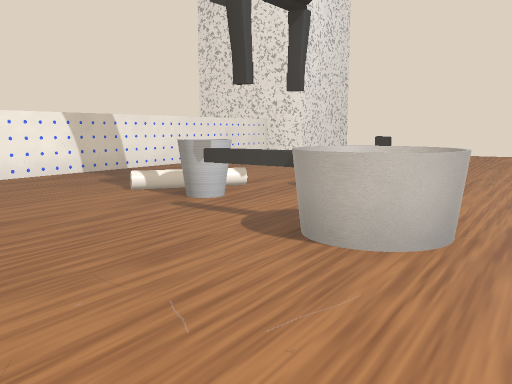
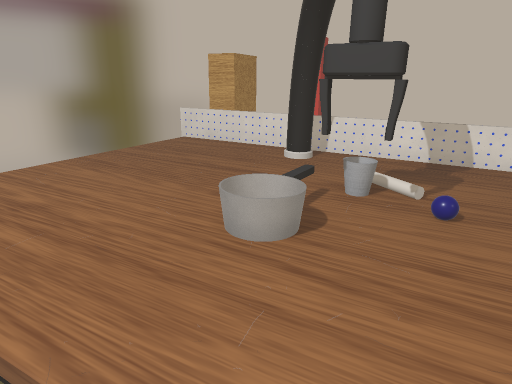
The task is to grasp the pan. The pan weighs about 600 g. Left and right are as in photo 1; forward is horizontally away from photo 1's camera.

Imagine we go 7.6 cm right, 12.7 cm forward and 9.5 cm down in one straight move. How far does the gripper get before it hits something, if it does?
All the way
